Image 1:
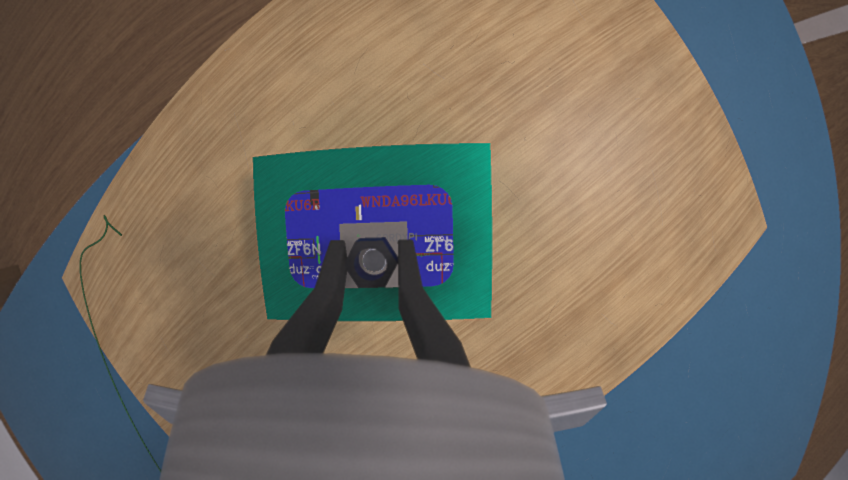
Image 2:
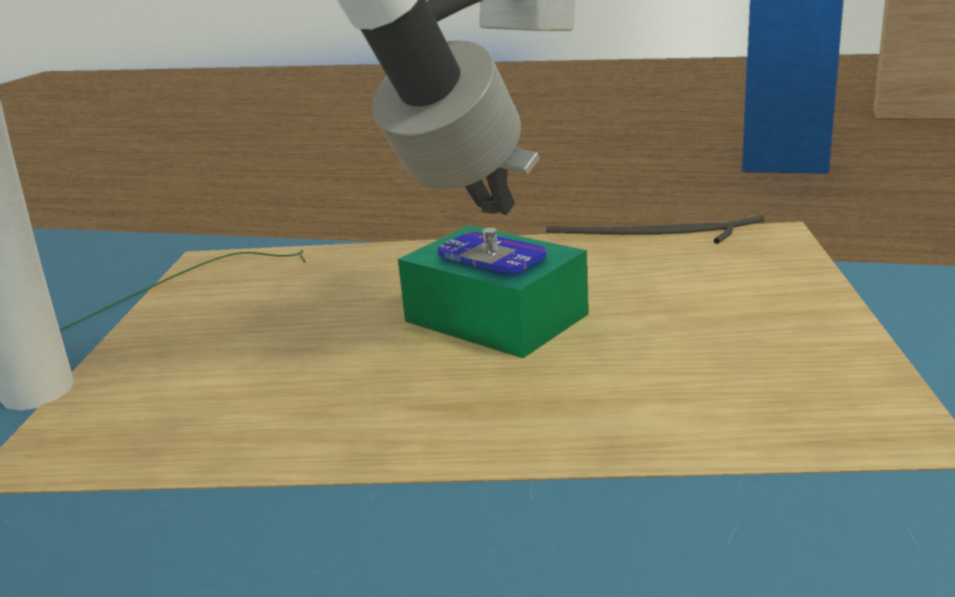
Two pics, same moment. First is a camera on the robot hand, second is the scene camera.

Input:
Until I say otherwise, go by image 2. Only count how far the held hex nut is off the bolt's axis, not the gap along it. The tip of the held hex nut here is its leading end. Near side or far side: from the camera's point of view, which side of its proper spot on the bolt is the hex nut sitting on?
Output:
Far side
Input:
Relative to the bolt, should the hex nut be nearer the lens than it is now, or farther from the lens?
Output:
Nearer
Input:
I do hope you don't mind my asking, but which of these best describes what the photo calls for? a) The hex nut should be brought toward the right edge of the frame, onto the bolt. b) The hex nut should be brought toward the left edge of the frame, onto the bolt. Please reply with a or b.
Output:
b
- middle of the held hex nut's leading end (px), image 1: [373, 259]
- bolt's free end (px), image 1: [374, 260]
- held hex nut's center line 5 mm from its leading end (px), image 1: [371, 262]
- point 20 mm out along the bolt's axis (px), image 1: [365, 272]
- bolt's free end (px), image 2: [489, 229]
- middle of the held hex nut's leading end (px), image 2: [493, 209]
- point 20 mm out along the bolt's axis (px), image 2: [487, 203]
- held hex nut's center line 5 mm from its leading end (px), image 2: [493, 203]
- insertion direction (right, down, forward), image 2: [0.07, 0.91, 0.41]
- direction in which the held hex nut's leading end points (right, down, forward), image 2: [0.07, 0.91, 0.41]
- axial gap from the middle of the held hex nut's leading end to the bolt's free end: 1.46 cm
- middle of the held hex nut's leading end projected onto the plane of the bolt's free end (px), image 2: [495, 228]
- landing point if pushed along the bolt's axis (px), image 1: [379, 252]
